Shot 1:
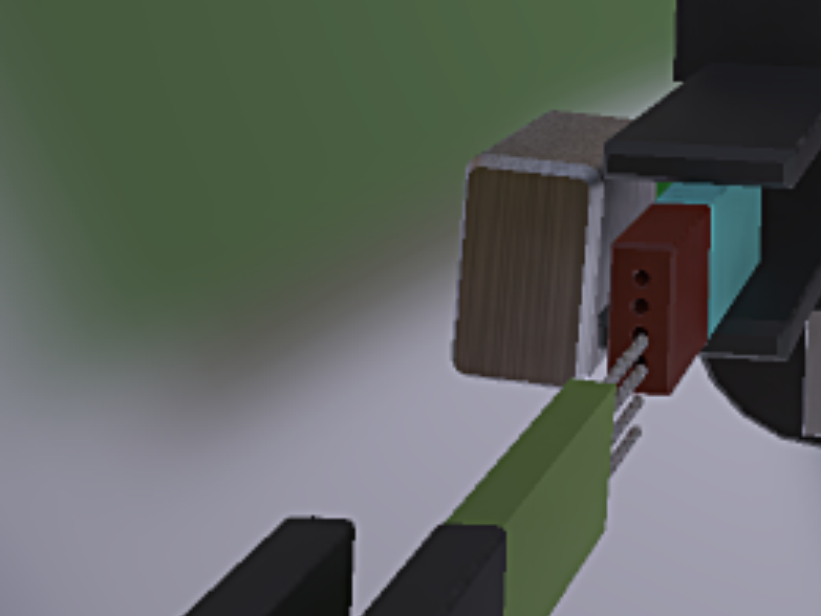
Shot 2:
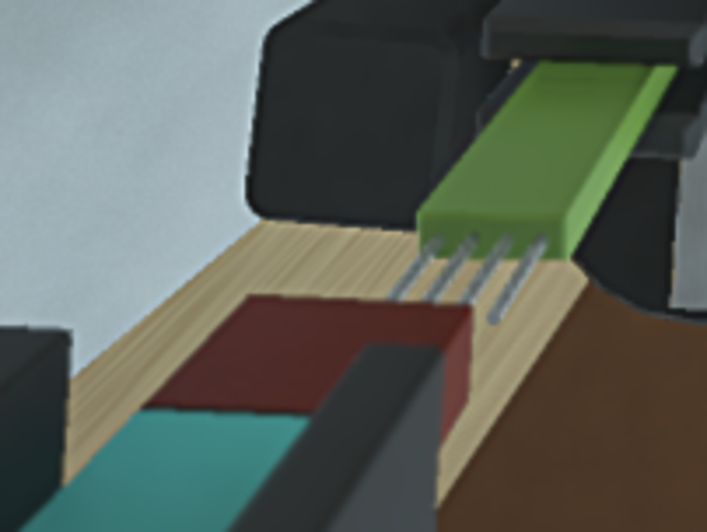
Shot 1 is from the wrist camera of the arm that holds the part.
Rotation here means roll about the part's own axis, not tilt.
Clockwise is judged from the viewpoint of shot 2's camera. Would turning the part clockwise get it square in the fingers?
yes
